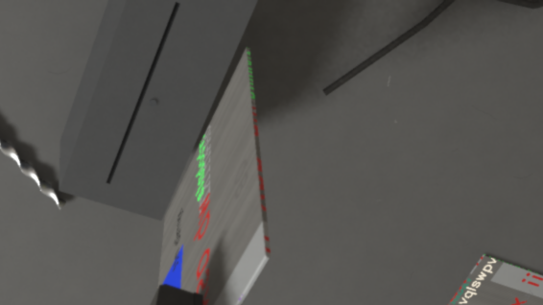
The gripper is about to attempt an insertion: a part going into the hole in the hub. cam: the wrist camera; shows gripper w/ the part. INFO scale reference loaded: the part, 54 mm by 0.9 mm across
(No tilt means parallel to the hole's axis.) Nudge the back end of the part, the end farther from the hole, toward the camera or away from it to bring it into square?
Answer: Toward the camera

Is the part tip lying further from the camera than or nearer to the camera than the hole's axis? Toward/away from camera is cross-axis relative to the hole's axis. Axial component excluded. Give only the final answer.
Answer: further

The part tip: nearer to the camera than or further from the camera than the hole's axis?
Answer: further

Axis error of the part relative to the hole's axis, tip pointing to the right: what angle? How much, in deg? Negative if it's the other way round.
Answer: +10

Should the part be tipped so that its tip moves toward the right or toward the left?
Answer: Its tip should move toward the left.
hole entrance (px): (140, 98)
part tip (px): (204, 138)
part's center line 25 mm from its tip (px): (202, 187)
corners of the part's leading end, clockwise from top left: (243, 51), (247, 53), (169, 213), (166, 212)
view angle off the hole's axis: 21°
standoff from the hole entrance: 14.0 mm
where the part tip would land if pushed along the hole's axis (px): (196, 118)
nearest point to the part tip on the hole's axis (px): (145, 117)
